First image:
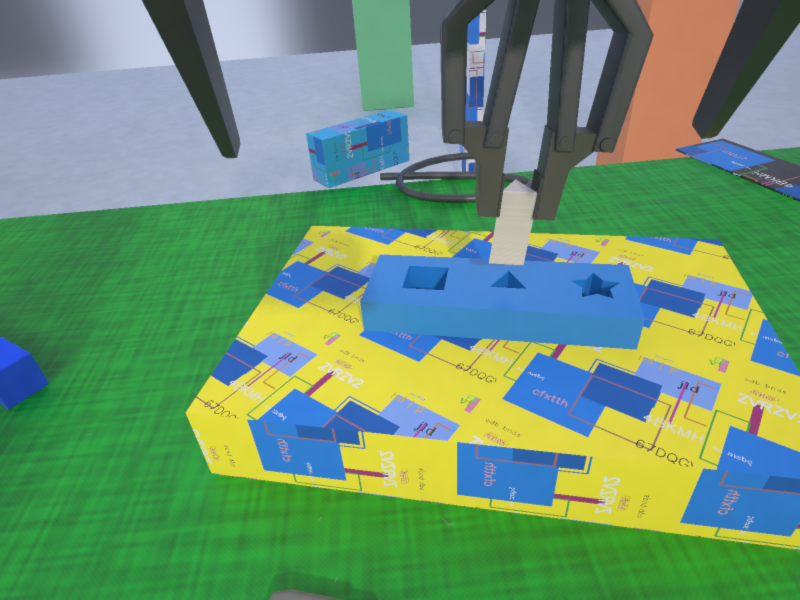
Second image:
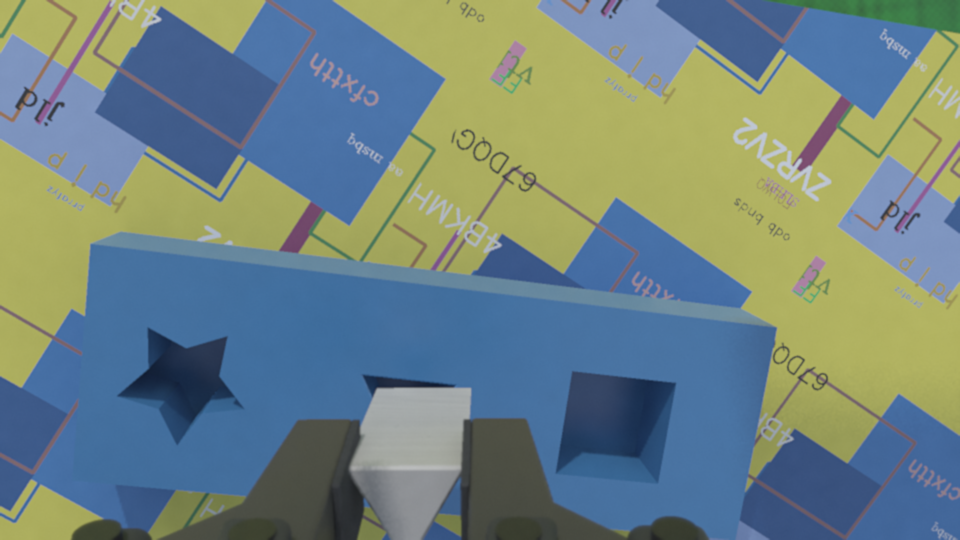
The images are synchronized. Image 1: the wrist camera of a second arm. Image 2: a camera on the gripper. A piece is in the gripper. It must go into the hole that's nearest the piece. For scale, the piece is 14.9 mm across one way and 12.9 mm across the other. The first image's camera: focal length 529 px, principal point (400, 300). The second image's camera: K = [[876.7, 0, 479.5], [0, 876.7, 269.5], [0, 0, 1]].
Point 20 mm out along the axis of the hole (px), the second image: (408, 447)
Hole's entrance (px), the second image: (405, 406)
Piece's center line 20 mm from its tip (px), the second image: (415, 458)

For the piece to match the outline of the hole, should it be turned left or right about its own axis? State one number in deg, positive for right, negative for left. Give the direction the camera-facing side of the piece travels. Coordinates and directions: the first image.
-9
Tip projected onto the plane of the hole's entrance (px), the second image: (421, 387)
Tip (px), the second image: (424, 413)

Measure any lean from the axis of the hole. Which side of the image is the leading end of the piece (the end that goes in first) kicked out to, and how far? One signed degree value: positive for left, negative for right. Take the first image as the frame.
6°

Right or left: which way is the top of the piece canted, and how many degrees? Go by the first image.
Right, 6 degrees
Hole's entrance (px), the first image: (508, 281)
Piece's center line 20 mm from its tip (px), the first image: (512, 218)

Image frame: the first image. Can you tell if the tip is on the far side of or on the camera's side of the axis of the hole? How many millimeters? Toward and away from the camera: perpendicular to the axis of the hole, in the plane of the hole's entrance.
3.7 mm to the camera's side
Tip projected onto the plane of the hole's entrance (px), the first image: (503, 285)
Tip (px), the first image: (504, 259)

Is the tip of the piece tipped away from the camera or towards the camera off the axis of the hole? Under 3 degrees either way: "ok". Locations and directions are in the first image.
ok

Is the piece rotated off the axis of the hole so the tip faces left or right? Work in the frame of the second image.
Right

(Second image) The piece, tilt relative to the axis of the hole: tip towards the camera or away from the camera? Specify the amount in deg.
1 degree away
